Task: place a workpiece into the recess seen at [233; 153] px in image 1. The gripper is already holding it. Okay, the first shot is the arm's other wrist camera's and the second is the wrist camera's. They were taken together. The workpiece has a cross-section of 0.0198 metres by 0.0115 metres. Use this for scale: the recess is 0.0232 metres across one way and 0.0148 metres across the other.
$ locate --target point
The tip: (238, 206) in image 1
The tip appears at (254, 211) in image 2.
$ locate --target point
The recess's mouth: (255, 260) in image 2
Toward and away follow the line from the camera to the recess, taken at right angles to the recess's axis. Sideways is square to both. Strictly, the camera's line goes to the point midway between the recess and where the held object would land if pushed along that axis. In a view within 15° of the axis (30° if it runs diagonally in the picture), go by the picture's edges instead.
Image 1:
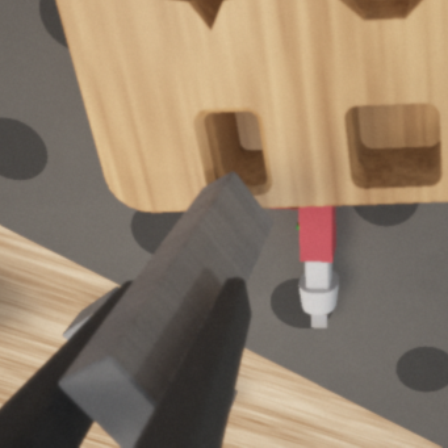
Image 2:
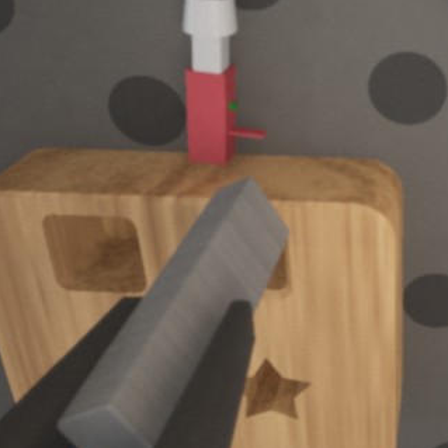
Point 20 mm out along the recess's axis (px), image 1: (204, 195)
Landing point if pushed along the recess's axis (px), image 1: (239, 204)

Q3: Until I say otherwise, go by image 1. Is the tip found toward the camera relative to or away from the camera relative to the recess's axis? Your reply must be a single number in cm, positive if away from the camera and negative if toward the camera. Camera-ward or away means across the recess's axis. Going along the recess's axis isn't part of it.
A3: 1.39

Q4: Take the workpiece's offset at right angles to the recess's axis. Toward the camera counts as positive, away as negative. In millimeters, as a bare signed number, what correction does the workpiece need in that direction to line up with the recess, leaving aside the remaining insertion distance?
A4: 13.9
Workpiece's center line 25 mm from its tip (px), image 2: (214, 282)

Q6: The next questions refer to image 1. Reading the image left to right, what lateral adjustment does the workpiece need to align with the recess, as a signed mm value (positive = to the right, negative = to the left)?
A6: -8.8 mm

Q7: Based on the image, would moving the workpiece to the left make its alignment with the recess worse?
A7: No

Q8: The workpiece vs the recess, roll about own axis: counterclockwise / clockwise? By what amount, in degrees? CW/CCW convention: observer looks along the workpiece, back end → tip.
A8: 27 degrees counterclockwise
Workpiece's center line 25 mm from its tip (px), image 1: (204, 264)
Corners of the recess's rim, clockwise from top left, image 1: (199, 115), (254, 113), (266, 189), (214, 191)
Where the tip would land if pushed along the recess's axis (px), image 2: (254, 210)

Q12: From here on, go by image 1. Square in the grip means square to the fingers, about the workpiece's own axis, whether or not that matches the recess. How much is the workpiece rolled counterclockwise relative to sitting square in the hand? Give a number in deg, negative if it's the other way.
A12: 27
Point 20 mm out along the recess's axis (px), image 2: (228, 316)

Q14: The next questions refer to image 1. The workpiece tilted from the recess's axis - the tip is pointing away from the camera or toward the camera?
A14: Away

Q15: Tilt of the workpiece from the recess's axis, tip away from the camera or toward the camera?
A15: Away

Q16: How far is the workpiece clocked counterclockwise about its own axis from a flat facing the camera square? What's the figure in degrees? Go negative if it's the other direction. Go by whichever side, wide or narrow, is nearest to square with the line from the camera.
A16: -29
